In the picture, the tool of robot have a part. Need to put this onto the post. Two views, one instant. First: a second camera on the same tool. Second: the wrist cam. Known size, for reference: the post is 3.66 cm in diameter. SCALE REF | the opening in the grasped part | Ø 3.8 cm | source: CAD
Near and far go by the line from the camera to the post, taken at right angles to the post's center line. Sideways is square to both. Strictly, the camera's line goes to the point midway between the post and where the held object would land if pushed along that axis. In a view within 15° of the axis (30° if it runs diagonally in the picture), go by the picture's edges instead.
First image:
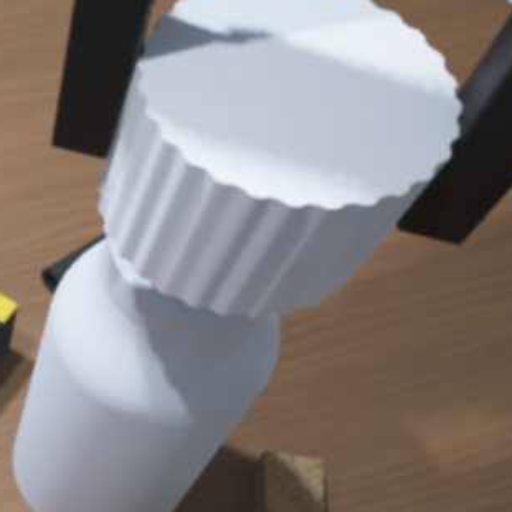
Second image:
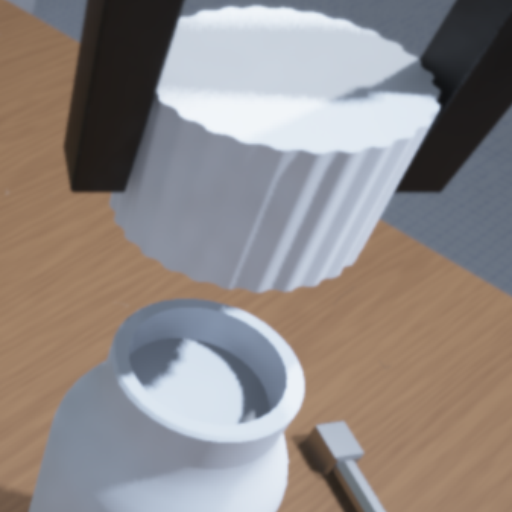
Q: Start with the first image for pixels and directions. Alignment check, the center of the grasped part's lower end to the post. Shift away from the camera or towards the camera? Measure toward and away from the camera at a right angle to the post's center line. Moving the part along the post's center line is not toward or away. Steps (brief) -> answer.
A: The first image: leading end at [230, 206], post at [202, 241]
The second image: leading end at [233, 209], post at [207, 362]
Let g be the gap along the axis, d the offset away from the first image's camera, and s the offset to the right in the first image
s ≈ 1.8 mm
In the first image it looks 6.6 mm out along the axis: 0.69 g + 0.72 d - 0.01 s = 6.6
In the second image it looks 26.8 mm out along the axis: 0.71 g - 0.65 d - 0.27 s = 26.8
Solving: g = 25.0 mm, d = -14.7 mm
Answer: away
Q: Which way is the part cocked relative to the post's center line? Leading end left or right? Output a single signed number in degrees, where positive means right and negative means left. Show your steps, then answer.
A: Leading end at [230, 206]
20 mm back along its center line: [280, 114]
If it were straight, that would be at [277, 111]
The difference has a component of 3.7 px right
At about 7.16 px/mm, that's 3.7 / 7.16 = 0.5 mm
Its upper end leans asin(0.5 / 20) = 1° that way, so its leading end points left
Answer: -1
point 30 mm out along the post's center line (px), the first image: [258, 123]
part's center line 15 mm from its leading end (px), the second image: [261, 133]
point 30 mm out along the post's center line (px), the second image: [264, 242]
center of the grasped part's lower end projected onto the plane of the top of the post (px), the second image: [191, 308]
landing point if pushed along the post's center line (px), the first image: [186, 297]
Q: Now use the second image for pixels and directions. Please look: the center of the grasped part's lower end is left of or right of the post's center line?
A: left
